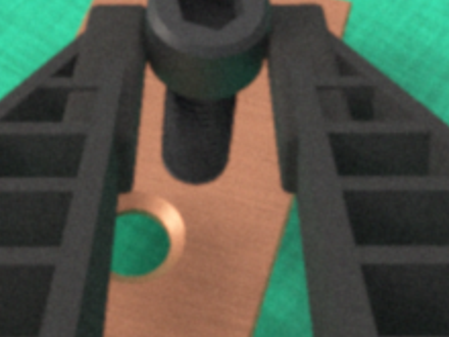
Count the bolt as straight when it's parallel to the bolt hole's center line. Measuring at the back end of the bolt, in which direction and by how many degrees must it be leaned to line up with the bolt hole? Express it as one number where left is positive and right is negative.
+2°

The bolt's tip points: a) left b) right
a

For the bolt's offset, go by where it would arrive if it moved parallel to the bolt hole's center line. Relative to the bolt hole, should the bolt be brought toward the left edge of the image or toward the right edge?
It should be brought toward the left edge.

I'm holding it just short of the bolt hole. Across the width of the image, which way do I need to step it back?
To the left.

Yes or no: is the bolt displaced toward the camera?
No

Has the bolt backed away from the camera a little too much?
Yes
